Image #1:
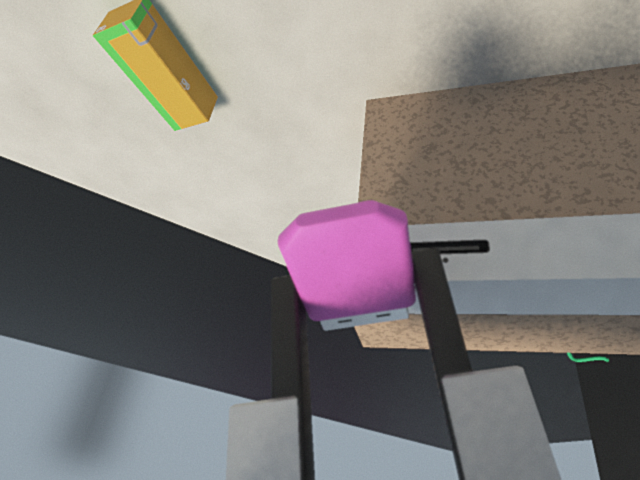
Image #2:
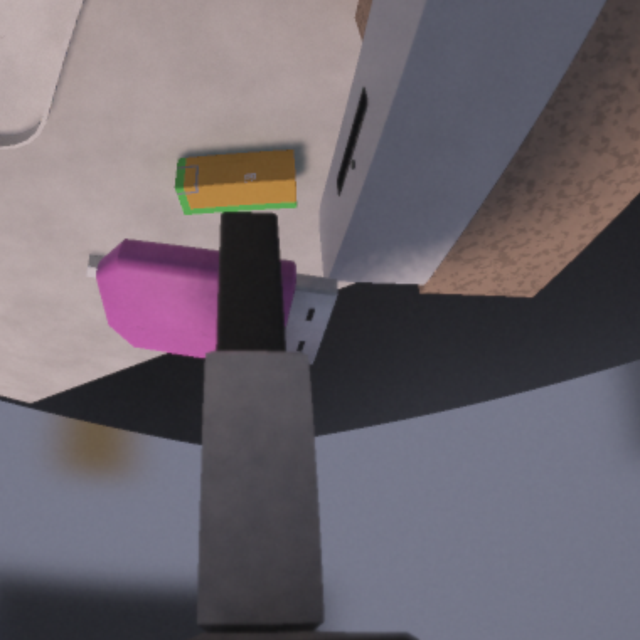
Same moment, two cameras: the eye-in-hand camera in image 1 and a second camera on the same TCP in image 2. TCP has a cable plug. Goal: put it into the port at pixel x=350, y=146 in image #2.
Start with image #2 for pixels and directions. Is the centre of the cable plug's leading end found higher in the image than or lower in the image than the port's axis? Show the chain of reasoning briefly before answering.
Tip at [324, 325], port at [350, 146]
Gap along the axis ≈ 3.4 mm
Pushed straight in, it lands at [338, 325]
Its miss has a component of 182.0 px down in the image
Scale that way ≈ 4.61 px/mm
Offset = 182.0 / 4.61 = 39.5 mm
Answer: lower
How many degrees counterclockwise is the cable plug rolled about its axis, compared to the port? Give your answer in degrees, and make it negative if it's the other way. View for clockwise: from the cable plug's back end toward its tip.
+11
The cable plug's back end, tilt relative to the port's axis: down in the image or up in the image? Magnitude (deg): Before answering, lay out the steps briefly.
Tip at [324, 325]
50 mm back along its center line: [107, 294]
If it were straight, that would be at [101, 321]
The difference has a component of 24.4 px up in the image
At about 4.34 px/mm, that's 24.4 / 4.34 = 5.6 mm
Its back end leans asin(5.6 / 50) = 6° that way, so its tip points down in the image
Answer: 6° up
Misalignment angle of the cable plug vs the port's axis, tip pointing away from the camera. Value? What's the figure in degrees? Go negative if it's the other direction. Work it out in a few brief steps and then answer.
If it were straight, the cable plug would be seen about 79° from end-on
It's seen about 82° from end-on
Its back end leans 82 - 79 = 3° farther from the camera, so its tip points closer to the camera
Answer: -3
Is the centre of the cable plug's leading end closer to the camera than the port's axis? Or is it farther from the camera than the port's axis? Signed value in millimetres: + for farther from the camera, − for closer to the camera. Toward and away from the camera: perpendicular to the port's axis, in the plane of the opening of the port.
+5.6
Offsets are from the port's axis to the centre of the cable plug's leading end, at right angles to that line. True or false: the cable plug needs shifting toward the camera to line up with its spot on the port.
True
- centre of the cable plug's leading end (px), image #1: [365, 319]
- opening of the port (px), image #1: [444, 247]
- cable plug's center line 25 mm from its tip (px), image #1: [352, 274]
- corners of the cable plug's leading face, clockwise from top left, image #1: [322, 319], [407, 307], [409, 318], [323, 331]
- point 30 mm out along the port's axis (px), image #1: [443, 194]
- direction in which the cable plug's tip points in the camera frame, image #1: [0.24, 0.67, 0.71]
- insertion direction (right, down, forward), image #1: [0.26, 0.56, 0.79]
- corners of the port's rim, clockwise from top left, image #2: [364, 85], [368, 102], [339, 197], [336, 180]
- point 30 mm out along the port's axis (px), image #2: [207, 139]
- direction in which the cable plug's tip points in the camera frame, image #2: [0.99, 0.14, -0.02]
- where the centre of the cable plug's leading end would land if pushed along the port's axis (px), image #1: [366, 323]
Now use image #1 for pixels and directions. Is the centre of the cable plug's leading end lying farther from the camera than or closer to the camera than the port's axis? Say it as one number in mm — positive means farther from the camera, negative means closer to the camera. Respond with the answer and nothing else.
-25.1
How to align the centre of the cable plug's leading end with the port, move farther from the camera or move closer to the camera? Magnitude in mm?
25.1 mm farther
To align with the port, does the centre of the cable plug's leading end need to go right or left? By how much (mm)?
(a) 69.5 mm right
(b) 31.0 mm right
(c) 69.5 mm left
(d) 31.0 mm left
b
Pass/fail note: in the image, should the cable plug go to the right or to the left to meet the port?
To the right
